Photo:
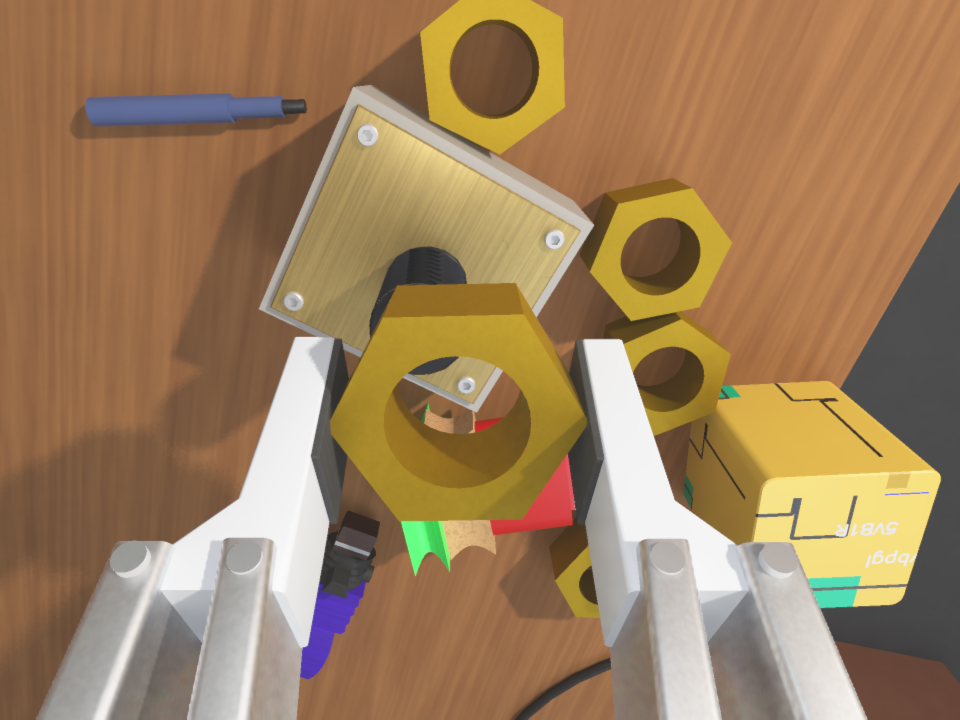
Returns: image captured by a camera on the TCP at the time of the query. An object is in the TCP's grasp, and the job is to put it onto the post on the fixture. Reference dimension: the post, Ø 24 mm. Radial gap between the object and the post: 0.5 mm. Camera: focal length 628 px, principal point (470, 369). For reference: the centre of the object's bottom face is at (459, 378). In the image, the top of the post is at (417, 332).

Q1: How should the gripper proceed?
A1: Swing the object's tail end 3° away from the camera, pivoting on its leading end. Shift the object 9.9 mm left and 1.2 mm away from the camera. Then slide it straight on.
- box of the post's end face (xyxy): [371, 288, 463, 373]
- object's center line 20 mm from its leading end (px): (457, 424)
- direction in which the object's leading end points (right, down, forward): [0.00, -0.38, 0.93]
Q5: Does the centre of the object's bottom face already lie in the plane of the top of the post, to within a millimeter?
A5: no
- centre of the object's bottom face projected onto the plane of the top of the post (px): (460, 331)
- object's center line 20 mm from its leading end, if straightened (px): (458, 429)
